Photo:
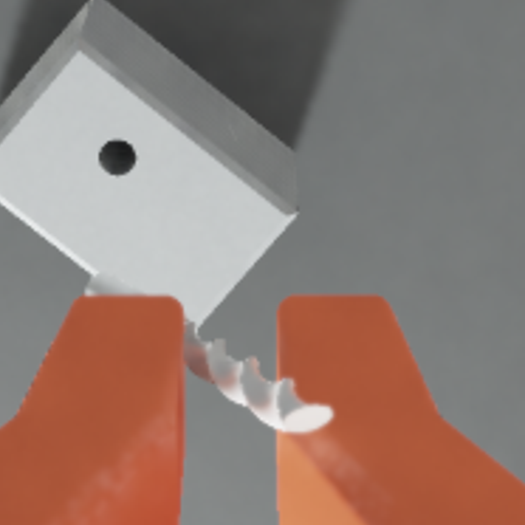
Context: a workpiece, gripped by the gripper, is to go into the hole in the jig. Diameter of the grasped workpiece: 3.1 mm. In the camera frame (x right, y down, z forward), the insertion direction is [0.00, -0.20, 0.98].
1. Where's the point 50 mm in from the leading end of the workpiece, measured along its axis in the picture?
(277, 400)

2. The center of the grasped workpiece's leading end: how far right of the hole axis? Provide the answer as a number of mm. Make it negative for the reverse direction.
+1

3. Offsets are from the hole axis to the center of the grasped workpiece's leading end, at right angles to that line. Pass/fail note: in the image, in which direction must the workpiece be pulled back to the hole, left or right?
Left

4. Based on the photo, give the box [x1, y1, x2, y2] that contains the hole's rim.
[98, 139, 136, 175]

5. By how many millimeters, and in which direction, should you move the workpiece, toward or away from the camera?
3 mm toward the camera

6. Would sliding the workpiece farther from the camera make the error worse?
Yes

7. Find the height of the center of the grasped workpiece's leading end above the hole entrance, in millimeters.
30 mm

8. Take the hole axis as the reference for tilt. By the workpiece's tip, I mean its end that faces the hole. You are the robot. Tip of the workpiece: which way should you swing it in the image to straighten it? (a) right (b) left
a

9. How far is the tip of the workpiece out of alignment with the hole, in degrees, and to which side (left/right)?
13 degrees, left

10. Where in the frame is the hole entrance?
(117, 157)

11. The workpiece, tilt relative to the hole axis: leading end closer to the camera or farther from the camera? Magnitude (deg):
Farther, 16 degrees

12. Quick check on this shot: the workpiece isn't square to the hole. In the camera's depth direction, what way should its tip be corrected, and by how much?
Toward the camera, 16°

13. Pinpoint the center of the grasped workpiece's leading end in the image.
(103, 289)

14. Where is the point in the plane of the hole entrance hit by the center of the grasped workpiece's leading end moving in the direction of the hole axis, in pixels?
(125, 185)

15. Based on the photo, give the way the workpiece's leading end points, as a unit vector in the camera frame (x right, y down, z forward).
[-0.28, 0.01, 0.96]

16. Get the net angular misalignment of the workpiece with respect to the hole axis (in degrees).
21 degrees
